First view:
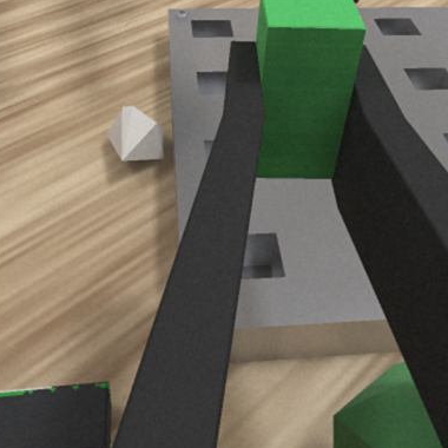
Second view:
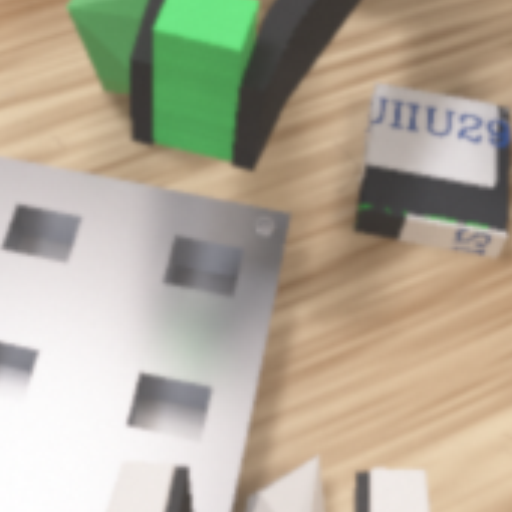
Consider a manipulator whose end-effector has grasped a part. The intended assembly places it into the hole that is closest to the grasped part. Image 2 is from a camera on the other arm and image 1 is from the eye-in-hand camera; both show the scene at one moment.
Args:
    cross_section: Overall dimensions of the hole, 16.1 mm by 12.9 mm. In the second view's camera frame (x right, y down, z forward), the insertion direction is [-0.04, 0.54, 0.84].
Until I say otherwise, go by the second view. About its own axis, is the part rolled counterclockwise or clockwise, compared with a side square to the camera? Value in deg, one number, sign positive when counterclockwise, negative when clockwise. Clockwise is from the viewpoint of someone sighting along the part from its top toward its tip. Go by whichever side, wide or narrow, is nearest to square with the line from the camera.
-14
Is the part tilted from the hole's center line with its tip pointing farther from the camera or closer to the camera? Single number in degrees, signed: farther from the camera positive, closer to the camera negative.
1
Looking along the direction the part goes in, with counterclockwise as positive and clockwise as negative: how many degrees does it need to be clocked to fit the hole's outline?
4°
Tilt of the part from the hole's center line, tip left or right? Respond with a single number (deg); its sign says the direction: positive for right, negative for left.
0
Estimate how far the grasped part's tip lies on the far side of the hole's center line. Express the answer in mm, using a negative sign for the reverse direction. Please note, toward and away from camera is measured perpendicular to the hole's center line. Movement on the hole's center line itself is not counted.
7.3
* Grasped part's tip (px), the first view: (287, 156)
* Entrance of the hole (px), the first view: (248, 255)
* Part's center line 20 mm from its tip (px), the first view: (300, 74)
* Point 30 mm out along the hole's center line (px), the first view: (260, 171)
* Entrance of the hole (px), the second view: (203, 265)
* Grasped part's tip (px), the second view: (201, 129)
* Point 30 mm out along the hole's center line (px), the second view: (208, 192)
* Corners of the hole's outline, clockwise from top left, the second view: (175, 235), (244, 248), (233, 297), (162, 283)
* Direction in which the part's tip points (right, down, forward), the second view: [-0.04, 0.52, 0.85]
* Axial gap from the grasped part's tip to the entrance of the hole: 41.4 mm
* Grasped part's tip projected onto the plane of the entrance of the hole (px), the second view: (195, 237)
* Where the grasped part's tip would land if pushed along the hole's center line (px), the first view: (266, 279)
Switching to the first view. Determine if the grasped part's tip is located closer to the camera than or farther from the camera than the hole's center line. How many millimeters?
5.7 mm closer
